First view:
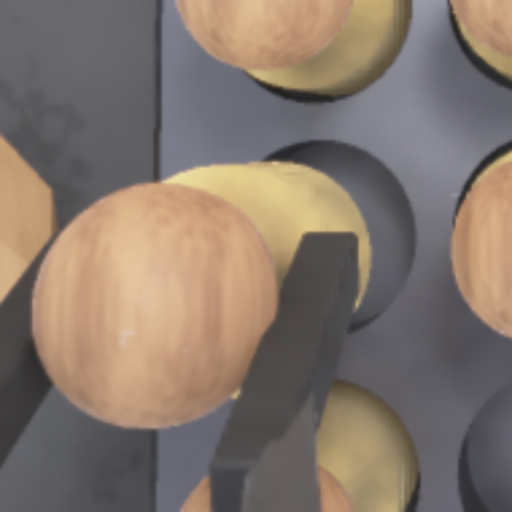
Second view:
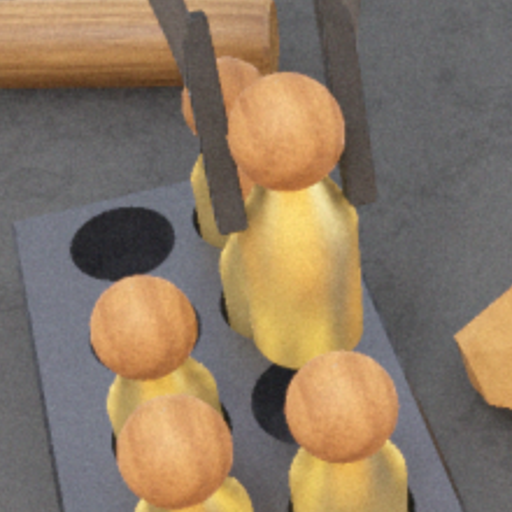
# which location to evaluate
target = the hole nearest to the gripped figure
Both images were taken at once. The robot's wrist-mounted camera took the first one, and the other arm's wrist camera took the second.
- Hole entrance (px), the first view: (318, 238)
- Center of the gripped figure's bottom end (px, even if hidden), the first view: (275, 259)
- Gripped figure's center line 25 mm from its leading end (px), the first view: (231, 275)
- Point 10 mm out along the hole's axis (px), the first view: (306, 243)
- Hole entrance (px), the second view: (310, 397)
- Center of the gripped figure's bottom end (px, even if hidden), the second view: (308, 327)
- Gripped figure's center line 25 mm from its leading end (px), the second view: (299, 246)
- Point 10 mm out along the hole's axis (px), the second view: (307, 370)
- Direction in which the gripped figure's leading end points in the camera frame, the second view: [0.07, 0.65, 0.76]
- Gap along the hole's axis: 23 mm
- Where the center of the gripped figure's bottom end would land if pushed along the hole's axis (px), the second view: (315, 392)
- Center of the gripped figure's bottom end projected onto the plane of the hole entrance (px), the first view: (307, 247)

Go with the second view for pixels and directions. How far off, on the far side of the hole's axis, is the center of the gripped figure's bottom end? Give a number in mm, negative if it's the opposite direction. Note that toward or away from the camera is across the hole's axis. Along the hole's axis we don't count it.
1

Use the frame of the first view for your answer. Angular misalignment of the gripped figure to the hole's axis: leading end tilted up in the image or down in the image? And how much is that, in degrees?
0°
